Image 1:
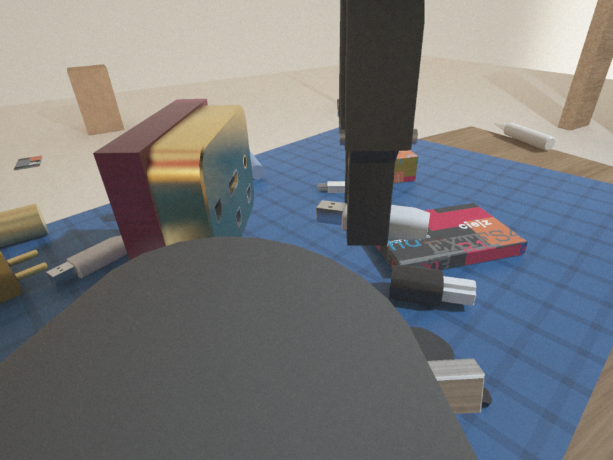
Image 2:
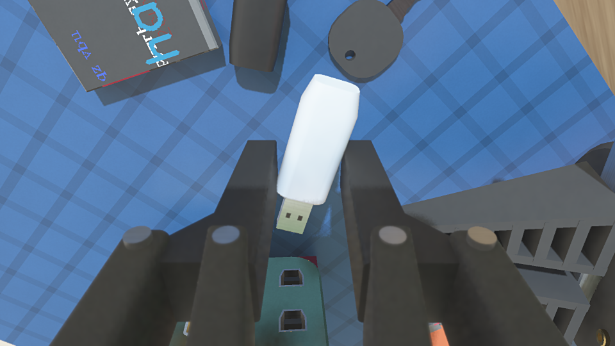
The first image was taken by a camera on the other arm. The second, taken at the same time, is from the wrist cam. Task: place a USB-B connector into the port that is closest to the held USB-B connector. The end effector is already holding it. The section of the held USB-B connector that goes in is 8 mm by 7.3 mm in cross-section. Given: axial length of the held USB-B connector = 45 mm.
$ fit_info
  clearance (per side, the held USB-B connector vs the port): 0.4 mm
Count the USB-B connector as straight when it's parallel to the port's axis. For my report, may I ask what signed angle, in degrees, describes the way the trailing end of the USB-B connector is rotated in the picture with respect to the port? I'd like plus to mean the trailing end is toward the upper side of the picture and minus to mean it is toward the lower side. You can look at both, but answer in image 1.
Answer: -7°
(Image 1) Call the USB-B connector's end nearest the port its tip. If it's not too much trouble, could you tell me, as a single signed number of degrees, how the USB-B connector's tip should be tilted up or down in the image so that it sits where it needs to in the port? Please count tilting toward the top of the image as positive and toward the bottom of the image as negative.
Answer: -7°
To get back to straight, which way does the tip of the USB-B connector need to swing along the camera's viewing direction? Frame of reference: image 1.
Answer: Toward the camera
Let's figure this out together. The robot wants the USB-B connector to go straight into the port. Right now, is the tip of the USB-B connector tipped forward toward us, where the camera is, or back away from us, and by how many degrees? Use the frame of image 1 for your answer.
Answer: Back away from us, 15 degrees.
